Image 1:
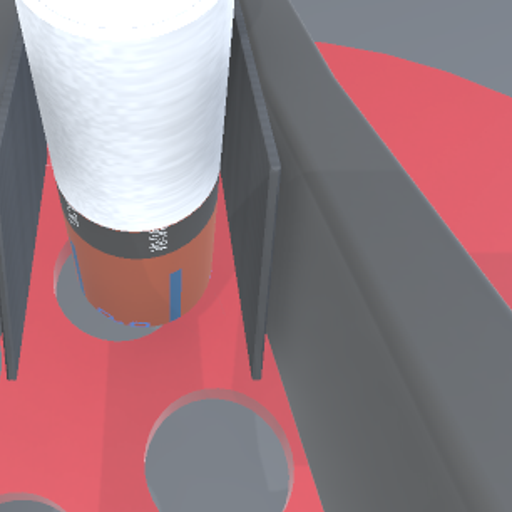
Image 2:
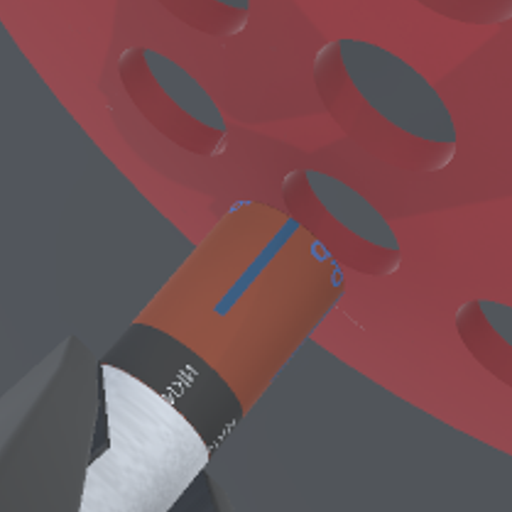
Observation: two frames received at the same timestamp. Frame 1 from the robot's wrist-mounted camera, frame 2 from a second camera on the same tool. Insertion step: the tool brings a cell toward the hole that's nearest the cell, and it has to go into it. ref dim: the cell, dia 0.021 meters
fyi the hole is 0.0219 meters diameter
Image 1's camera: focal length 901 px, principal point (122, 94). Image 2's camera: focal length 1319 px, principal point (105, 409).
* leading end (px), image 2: (287, 250)
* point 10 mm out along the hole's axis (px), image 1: (117, 250)
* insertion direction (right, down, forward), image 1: [0.03, 0.56, 0.83]
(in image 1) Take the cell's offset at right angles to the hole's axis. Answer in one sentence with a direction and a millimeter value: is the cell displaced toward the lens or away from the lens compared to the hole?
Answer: It is displaced 2 mm toward the lens.
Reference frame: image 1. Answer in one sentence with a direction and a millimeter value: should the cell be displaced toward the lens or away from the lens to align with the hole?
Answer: It should be displaced 2 mm away from the lens.
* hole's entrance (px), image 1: (119, 276)
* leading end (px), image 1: (143, 262)
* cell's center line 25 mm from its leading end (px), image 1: (138, 184)
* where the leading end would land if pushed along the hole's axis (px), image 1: (144, 287)
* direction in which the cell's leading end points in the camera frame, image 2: [0.63, -0.74, 0.24]
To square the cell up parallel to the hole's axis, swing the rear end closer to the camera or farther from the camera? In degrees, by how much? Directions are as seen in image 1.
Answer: 0°
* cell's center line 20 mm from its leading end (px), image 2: (204, 349)
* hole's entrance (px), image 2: (340, 223)
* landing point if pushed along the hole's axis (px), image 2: (329, 202)
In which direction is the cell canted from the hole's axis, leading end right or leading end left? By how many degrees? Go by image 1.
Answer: 1° right
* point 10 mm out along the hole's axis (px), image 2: (300, 269)
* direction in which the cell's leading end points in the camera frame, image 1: [0.05, 0.56, 0.83]
